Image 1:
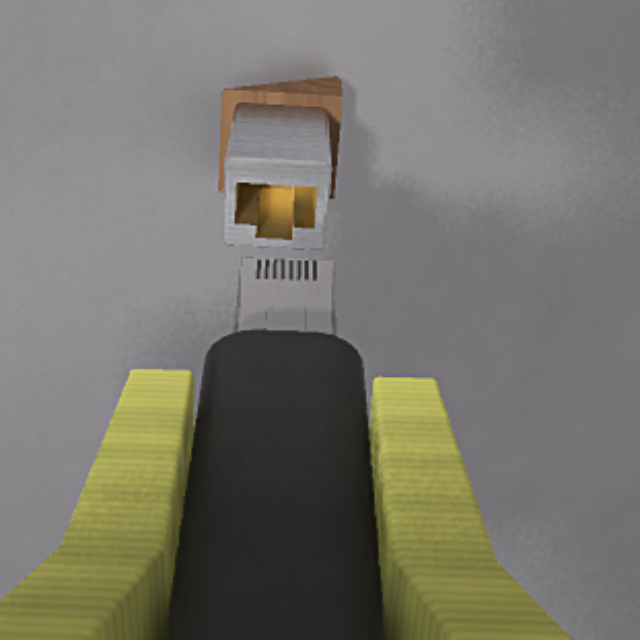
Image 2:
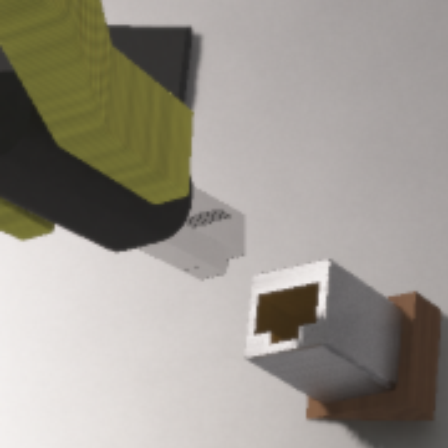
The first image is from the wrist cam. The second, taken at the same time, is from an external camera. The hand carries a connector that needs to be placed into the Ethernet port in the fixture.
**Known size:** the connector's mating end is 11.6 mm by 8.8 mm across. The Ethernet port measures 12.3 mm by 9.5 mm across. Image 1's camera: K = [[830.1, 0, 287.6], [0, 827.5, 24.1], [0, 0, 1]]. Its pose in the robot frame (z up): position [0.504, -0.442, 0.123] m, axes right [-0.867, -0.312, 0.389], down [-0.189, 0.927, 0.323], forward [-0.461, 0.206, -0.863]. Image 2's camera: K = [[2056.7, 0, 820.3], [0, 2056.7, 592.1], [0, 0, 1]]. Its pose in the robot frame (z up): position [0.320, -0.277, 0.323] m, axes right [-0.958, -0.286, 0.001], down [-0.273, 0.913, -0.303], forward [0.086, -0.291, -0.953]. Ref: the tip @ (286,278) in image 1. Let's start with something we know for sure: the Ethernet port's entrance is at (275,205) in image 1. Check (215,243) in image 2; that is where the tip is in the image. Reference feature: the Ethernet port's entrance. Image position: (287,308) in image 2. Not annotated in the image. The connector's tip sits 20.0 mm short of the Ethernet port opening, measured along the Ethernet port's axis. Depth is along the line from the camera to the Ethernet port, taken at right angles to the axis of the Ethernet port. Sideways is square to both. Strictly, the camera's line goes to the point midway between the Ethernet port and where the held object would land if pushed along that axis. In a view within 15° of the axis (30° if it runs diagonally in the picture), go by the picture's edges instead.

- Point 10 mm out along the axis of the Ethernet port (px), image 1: (273,243)
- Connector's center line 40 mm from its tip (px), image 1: (276,604)
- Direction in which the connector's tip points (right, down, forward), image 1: [0.02, -0.41, 0.91]
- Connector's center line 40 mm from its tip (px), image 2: (17,139)
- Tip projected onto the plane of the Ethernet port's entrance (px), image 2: (297,297)
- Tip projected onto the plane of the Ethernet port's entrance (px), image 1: (288,196)
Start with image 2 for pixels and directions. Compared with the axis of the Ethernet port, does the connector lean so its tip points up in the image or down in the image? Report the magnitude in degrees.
Up, 4 deg
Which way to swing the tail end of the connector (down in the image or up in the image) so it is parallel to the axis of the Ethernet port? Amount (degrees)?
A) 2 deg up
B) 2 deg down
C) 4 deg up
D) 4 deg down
C
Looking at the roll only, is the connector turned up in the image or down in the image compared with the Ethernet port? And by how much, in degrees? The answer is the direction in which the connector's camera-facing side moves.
Up, 2 deg
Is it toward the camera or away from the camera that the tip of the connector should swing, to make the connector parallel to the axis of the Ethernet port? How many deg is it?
Toward, 3 deg
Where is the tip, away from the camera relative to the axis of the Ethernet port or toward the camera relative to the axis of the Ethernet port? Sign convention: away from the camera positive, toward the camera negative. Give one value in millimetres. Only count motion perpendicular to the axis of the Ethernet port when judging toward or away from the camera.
-1
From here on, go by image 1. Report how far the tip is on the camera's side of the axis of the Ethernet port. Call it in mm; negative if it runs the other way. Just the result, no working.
2
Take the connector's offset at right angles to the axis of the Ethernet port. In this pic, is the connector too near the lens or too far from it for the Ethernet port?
Too near
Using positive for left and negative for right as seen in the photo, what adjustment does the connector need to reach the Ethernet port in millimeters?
+2 mm
